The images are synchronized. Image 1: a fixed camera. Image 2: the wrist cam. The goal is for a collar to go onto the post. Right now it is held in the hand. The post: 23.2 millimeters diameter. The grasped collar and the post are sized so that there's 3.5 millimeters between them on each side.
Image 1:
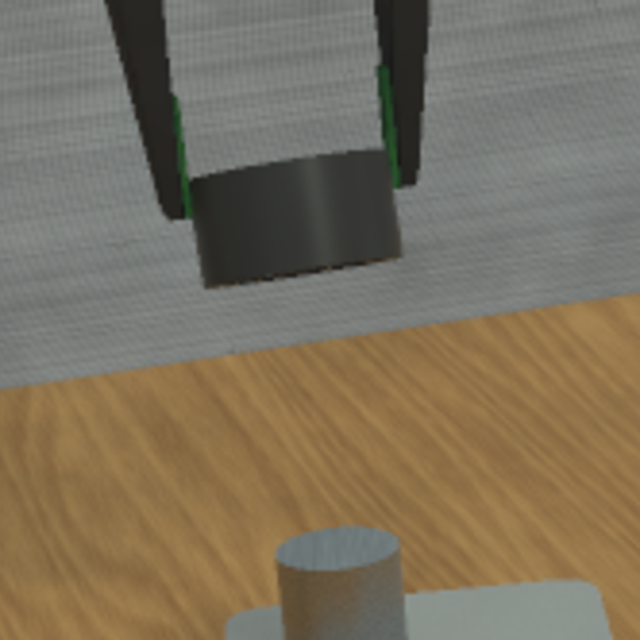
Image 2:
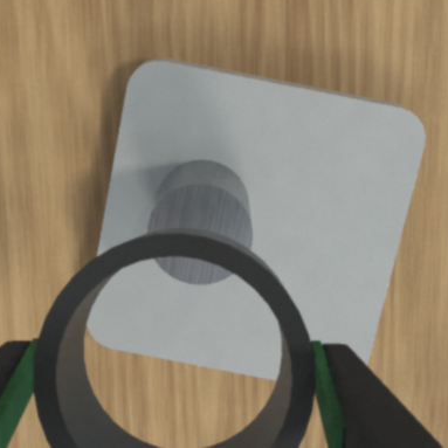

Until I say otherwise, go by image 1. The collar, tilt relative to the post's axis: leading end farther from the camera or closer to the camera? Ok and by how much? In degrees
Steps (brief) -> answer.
If it were straight, the collar would be seen about 75° from end-on
It's seen about 91° from end-on
Its back end leans 91 - 75 = 16° farther from the camera, so its leading end points closer to the camera
So: 16° closer
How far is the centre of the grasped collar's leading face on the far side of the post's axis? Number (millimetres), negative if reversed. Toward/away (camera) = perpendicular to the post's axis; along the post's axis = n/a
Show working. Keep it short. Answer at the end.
Image 1: leading end at (303, 273), post at (337, 548)
Image 2: leading end at (182, 347), post at (199, 235)
Let g be the gap along the axis, d the offset away from image 1's camera, and s the offset to the right in image 1
s ≈ -1.2 mm
In image 1 it looks 48.7 mm out along the axis: 0.94 g + 0.33 d = 48.7
In image 2 it looks 17.1 mm out along the axis: 0.33 g - 0.94 d + 0.09 s = 17.1
Solving: g = 51.8 mm, d = -0.1 mm
So: -0.1
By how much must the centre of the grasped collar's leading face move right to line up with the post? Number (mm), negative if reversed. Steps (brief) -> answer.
Leading end at (303, 273), post at (337, 548)
Gap along the axis ≈ 51.8 mm
Pushed straight on, it lands at (330, 549)
Its miss has a component of 6.4 px left
Scale that way ≈ 5.41 px/mm
Offset = 6.4 / 5.41 = 1.2 mm
So: 1.2
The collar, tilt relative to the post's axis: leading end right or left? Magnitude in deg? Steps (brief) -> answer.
Leading end at (303, 273)
10 mm back along its center line: (294, 216)
If it were straight, that would be at (298, 217)
The difference has a component of 3.4 px left
At about 5.67 px/mm, that's 3.4 / 5.67 = 0.6 mm
Its back end leans asin(0.6 / 10) = 3° that way, so its leading end points right
So: 3° right
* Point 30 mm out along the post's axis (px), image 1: (321, 391)
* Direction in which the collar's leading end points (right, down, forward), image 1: [0.16, 0.97, 0.18]
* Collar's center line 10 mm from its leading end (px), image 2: (177, 361)
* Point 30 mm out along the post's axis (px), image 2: (195, 290)
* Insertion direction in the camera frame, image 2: [0.03, -0.20, 0.98]
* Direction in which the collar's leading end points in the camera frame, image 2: [0.04, 0.09, 1.00]
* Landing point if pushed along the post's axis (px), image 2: (194, 235)
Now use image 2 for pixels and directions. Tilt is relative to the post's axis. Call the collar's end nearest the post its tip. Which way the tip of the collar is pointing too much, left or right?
It points too much to the right.
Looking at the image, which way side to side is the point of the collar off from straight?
Right
